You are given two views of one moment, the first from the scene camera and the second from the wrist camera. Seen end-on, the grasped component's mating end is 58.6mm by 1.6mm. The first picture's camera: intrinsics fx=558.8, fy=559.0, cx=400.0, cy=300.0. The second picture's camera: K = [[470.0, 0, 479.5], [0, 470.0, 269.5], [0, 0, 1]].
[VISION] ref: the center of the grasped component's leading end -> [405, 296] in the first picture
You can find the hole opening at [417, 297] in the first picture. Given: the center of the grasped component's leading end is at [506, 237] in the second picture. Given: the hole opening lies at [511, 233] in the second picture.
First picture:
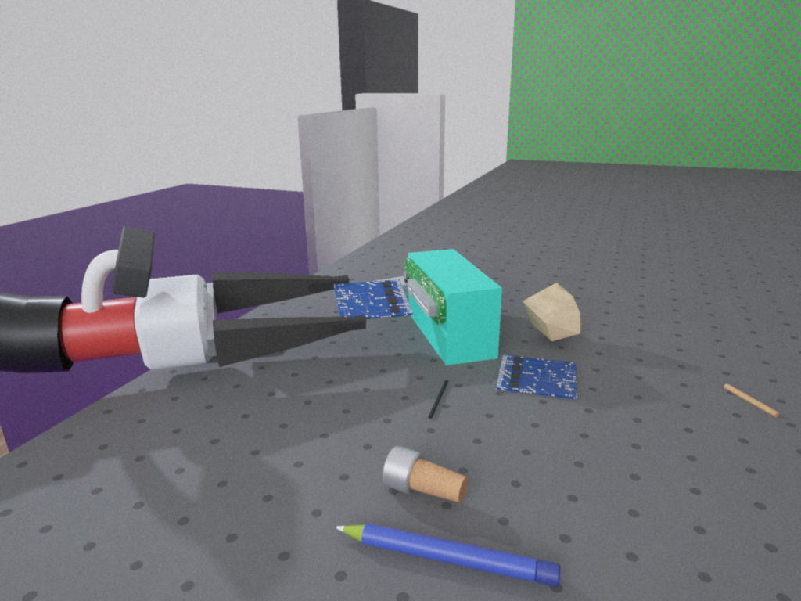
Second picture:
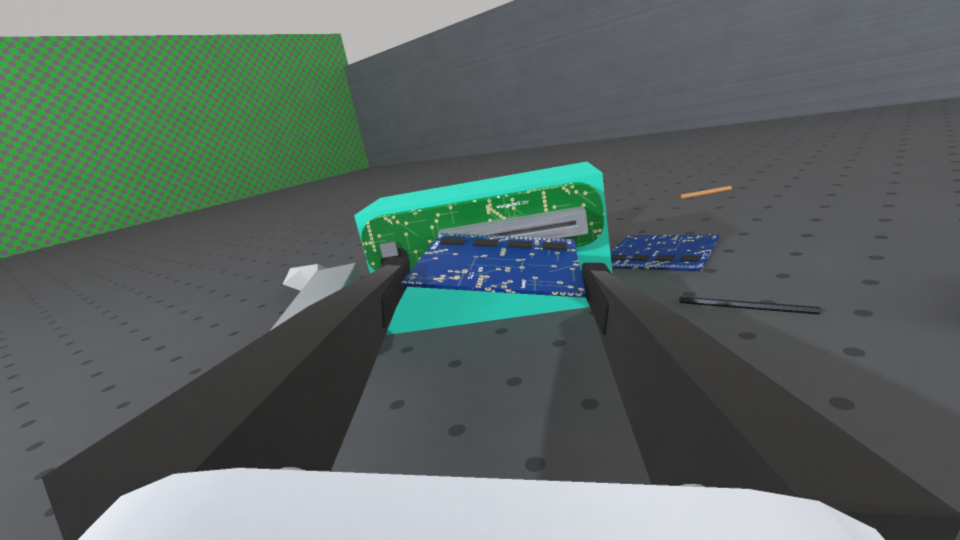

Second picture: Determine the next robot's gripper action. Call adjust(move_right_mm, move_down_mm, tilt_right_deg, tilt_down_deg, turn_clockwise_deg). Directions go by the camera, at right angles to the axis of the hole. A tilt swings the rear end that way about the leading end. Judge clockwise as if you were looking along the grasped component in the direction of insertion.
adjust(2.5, 0.7, 3, -1, -11)
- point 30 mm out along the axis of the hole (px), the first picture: [385, 300]
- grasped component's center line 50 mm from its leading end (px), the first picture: [350, 300]
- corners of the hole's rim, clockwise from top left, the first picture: [408, 285], [427, 308], [427, 310], [408, 287]
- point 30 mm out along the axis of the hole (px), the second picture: [511, 252]
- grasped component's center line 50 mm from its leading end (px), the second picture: [495, 277]
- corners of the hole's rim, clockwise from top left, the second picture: [450, 241], [575, 221], [575, 225], [451, 245]
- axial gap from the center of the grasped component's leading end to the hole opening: 10.1 mm
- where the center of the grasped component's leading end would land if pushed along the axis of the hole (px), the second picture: [506, 231]
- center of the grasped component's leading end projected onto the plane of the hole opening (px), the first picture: [416, 295]

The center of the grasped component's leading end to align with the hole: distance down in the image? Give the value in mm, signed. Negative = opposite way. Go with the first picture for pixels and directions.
1.9

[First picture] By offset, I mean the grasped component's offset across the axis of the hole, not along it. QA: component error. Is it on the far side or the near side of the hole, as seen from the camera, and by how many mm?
Far side, 1.8 mm

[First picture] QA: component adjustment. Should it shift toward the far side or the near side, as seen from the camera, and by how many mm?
Near side, 1.8 mm
